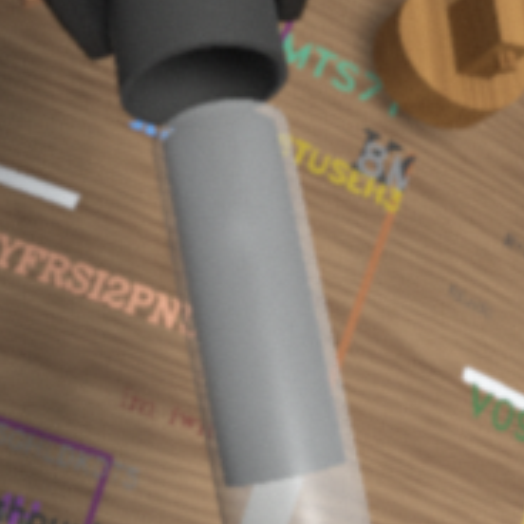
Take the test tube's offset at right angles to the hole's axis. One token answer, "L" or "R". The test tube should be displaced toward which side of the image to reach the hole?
L

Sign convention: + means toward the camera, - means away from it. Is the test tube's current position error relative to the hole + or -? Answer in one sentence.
The error is -.

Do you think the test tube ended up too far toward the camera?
No
